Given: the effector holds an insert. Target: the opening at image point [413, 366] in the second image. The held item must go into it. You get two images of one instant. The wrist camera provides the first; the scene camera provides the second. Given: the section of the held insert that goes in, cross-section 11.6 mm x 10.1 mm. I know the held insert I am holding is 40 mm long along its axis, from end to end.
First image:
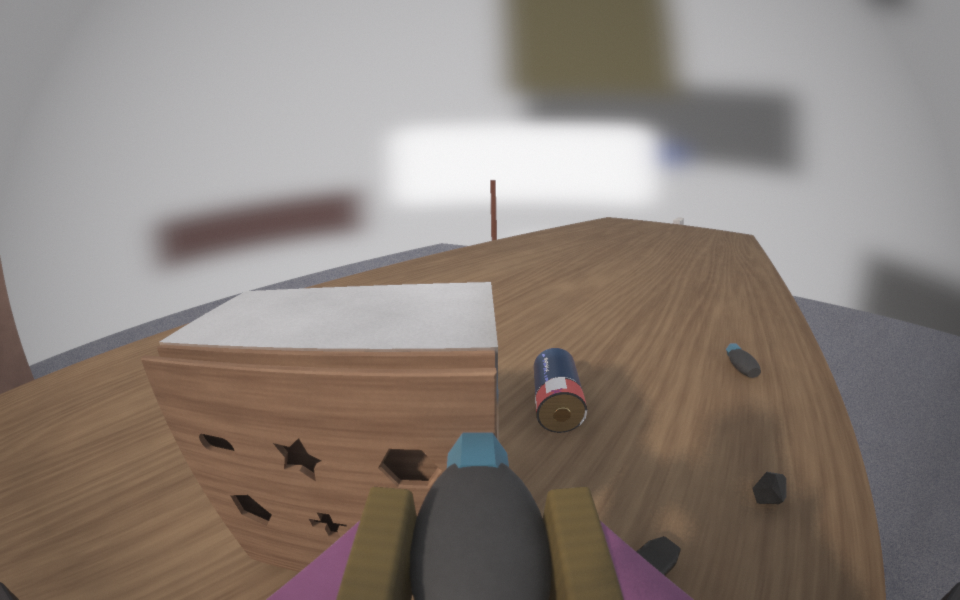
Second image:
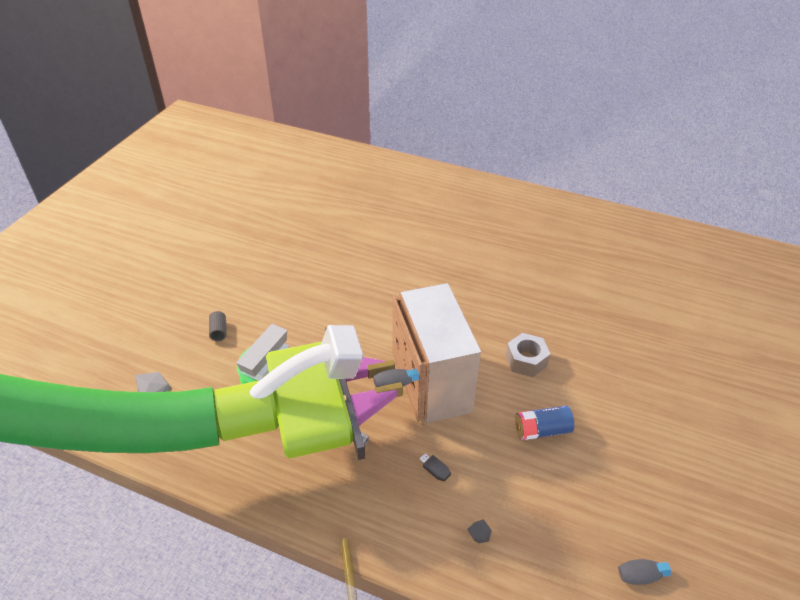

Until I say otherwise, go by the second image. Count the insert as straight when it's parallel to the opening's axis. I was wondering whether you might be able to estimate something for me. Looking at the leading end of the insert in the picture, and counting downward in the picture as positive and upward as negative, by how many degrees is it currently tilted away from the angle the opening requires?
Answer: +2°

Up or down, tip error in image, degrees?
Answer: Down 2°

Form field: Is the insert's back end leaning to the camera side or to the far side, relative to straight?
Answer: The back end leans 4° to the camera side.

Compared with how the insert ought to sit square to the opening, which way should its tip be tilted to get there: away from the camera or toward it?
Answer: Toward it

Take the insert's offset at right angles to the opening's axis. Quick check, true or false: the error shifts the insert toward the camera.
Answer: True

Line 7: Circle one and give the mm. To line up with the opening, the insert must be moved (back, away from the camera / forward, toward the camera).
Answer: Back, away from the camera, 13.8 mm

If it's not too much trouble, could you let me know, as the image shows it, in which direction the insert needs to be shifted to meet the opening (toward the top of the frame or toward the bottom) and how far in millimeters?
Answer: Toward the top of the frame, 7.8 mm

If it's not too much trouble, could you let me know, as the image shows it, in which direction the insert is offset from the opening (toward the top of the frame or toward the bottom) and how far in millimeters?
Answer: Toward the bottom of the frame, 7.8 mm

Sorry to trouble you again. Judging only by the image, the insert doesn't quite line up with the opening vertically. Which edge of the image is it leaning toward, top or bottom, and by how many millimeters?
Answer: Bottom, 7.8 mm
